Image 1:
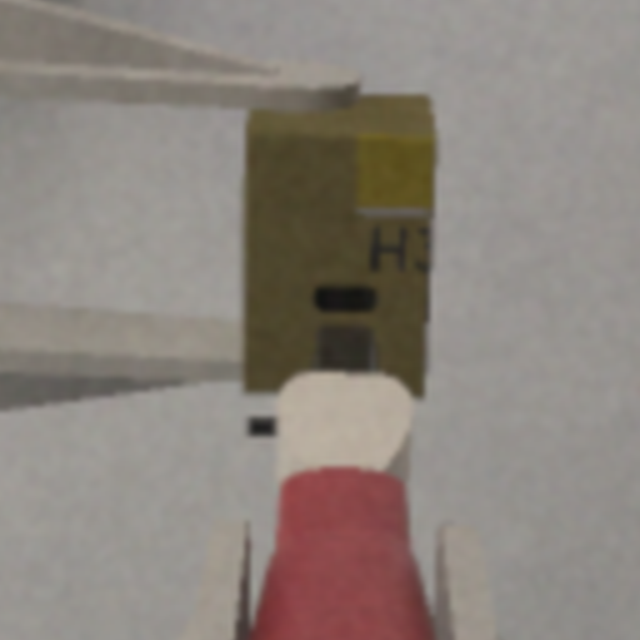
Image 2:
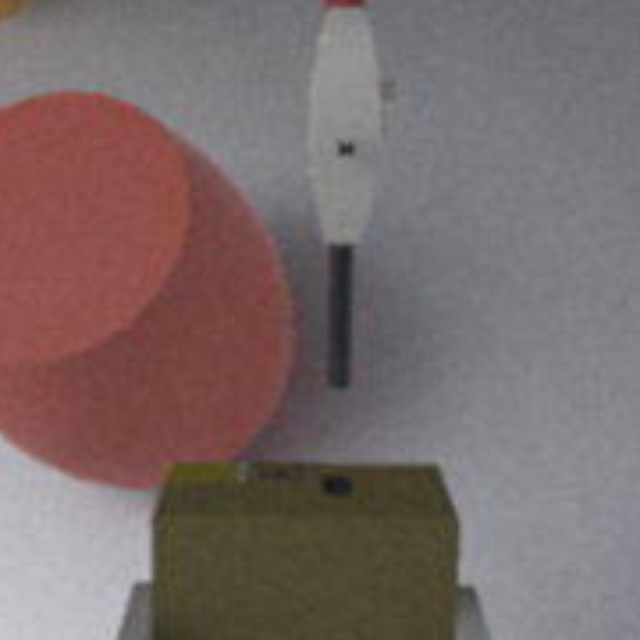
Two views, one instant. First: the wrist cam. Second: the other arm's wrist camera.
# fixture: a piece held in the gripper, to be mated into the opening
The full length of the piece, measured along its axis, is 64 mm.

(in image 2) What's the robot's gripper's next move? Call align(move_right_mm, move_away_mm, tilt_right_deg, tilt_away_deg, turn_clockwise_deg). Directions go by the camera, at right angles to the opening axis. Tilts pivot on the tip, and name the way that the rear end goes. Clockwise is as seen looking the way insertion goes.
align(0.0, 0.0, 0, 0, 0)
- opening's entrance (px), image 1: (345, 298)
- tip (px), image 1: (345, 335)
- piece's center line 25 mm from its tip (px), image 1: (344, 454)
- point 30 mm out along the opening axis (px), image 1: (344, 430)
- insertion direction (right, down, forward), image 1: [0.00, -0.36, 0.93]
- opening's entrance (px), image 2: (336, 485)
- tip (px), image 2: (338, 383)
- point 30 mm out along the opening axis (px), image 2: (343, 140)
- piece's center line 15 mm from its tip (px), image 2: (341, 209)
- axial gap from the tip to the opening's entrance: 9.3 mm
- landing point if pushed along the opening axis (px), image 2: (336, 485)
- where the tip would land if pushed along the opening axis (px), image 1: (345, 298)
